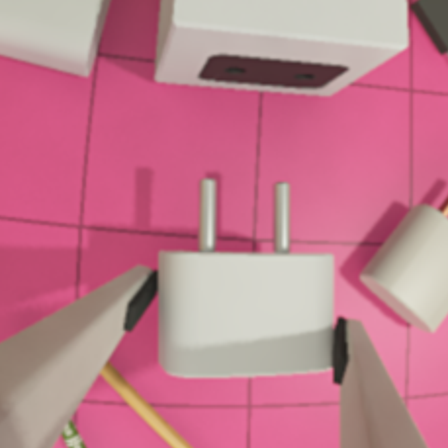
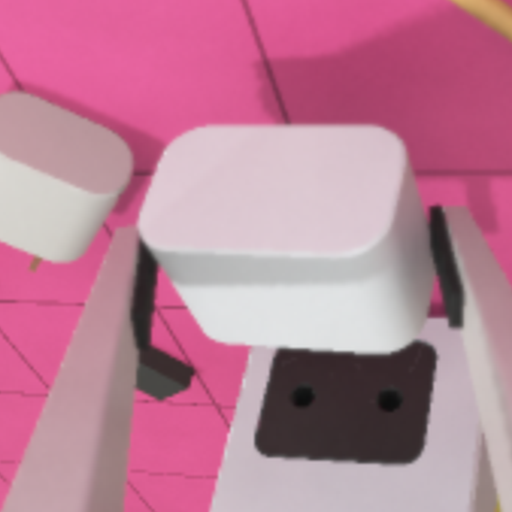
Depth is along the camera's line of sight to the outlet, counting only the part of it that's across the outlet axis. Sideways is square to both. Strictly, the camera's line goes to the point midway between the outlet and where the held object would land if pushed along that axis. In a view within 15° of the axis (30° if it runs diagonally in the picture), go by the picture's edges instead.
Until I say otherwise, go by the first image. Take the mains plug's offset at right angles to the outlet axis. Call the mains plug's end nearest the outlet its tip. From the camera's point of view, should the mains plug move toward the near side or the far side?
Toward the far side.
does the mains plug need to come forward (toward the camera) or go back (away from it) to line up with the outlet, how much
back, 4.7 mm
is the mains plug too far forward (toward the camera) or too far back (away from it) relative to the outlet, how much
too far forward, 4.7 mm
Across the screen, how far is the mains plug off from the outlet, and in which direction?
5.8 mm to the left
